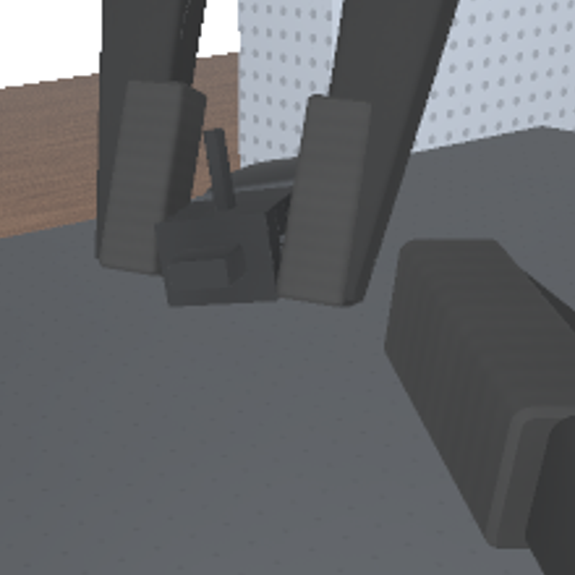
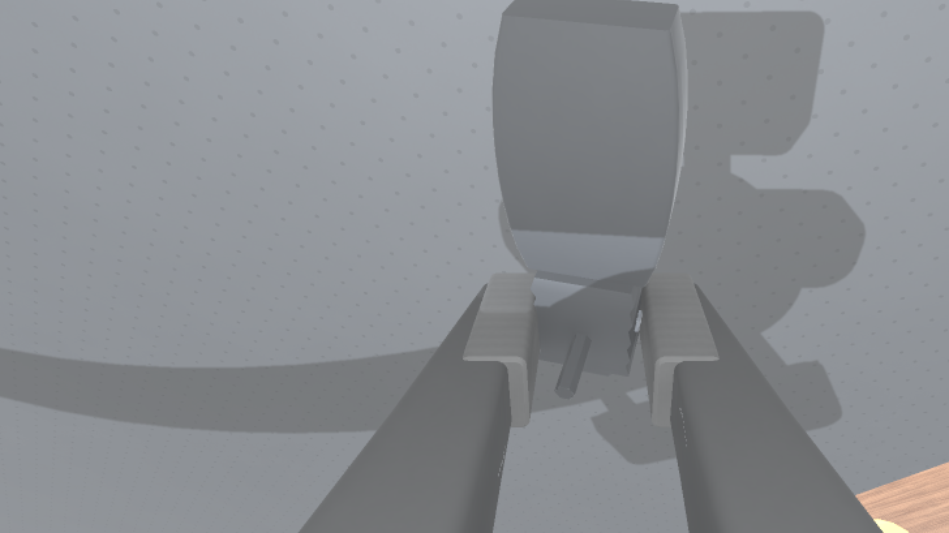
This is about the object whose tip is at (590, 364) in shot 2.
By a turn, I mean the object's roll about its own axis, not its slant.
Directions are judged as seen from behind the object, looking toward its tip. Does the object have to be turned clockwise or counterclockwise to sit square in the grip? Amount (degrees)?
Counterclockwise, 13 degrees
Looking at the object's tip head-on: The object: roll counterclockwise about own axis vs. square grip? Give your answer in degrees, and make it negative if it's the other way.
13
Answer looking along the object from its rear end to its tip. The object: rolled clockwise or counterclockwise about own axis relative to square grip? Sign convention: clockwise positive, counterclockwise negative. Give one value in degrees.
13
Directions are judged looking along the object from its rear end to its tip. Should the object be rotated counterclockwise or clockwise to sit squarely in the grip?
Counterclockwise
